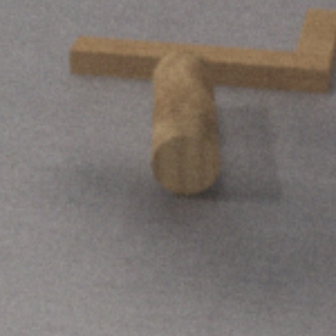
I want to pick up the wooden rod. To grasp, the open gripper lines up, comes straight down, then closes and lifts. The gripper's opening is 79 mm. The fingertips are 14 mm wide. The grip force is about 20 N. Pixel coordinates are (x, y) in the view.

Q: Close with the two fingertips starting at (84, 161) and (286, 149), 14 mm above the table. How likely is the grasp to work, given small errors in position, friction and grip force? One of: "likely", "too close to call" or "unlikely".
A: too close to call
